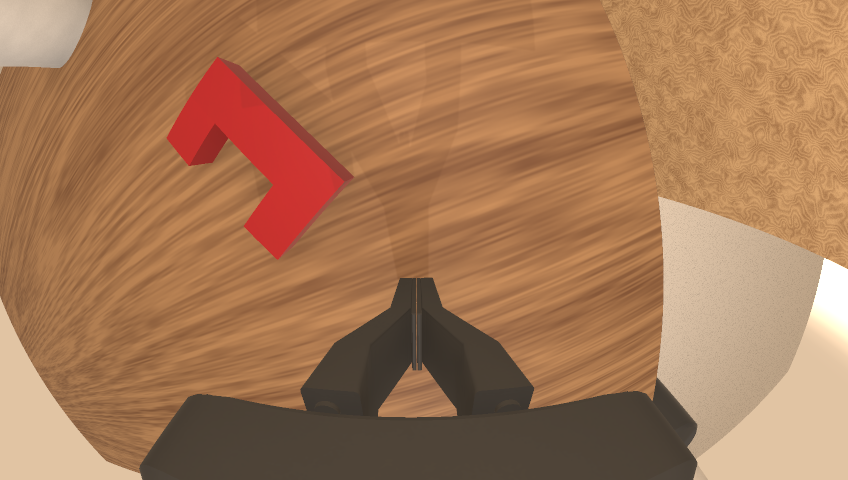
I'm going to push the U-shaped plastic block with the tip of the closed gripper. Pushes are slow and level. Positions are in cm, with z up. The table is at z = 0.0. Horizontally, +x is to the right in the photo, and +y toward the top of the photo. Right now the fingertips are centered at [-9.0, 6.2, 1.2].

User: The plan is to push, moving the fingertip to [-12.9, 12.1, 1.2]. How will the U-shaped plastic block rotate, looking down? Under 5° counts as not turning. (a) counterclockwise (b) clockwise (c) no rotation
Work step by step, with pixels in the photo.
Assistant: The push goes from [416, 304] to [306, 154].
In the photo, it goes mostly up.
The center of mass is at [256, 147]. Projected to the push's height, it's at [251, 147].
The push's line passes right of the center of mass.
Pushing up, right of the center of mass, turns it counterclockwise.
Answer: a

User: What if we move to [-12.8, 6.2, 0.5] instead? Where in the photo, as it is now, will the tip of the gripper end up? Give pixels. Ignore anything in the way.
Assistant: [327, 294]

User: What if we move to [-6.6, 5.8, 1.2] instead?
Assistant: [475, 312]
